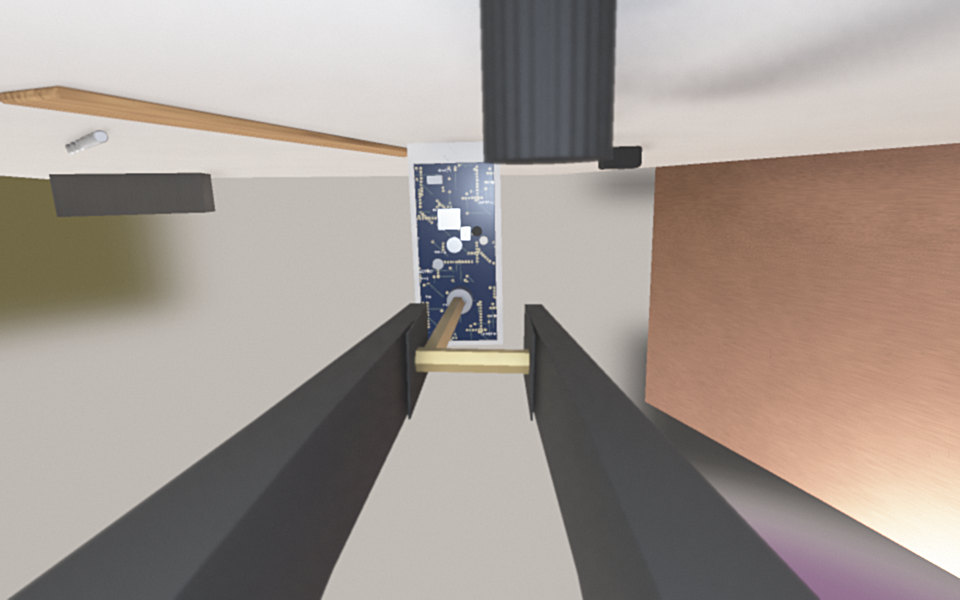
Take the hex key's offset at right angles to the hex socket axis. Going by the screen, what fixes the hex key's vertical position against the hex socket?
Bring it lower
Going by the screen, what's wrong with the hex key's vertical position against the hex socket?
It's high
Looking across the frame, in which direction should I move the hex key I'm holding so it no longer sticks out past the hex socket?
To the left.
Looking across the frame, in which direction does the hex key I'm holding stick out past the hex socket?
To the right.
